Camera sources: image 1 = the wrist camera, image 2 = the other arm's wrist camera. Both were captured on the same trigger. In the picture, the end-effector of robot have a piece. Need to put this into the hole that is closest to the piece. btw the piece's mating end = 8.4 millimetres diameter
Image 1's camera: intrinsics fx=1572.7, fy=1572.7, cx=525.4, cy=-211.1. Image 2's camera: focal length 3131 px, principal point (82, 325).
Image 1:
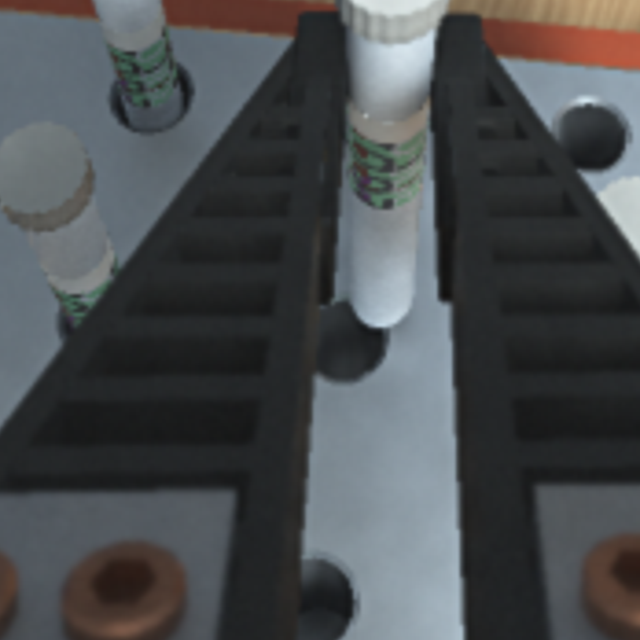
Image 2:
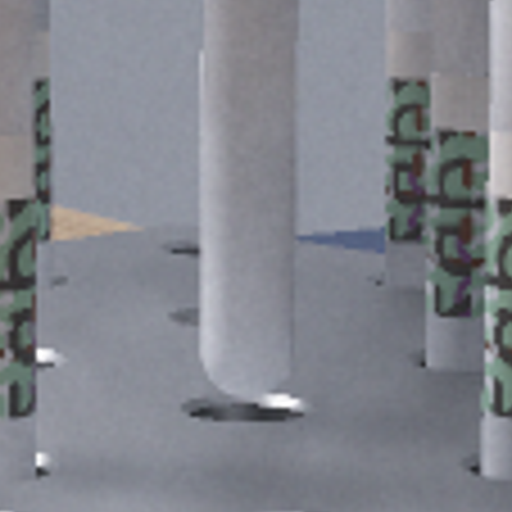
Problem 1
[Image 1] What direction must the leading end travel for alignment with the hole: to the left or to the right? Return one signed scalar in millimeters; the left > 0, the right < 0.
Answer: 5

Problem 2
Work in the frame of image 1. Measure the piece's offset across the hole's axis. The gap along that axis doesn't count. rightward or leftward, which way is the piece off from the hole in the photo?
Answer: rightward
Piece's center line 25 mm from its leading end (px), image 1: (383, 241)
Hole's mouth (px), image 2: (246, 407)
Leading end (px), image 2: (247, 396)
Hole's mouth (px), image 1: (344, 338)
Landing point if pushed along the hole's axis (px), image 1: (381, 309)
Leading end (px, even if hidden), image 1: (381, 304)
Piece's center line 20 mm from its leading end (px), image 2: (249, 176)
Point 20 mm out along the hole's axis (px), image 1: (342, 291)
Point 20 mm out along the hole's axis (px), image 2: (248, 193)

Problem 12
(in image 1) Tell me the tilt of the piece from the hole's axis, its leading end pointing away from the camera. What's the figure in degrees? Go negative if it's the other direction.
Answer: 0
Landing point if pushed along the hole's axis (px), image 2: (247, 422)

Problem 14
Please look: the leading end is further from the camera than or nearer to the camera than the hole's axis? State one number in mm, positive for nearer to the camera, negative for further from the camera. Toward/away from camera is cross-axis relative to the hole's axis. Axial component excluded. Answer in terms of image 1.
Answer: -4

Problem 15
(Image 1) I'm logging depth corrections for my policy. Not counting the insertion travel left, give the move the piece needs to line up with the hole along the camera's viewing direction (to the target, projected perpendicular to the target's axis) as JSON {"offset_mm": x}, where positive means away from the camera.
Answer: {"offset_mm": -4}
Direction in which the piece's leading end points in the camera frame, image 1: [-0.09, 0.58, 0.81]
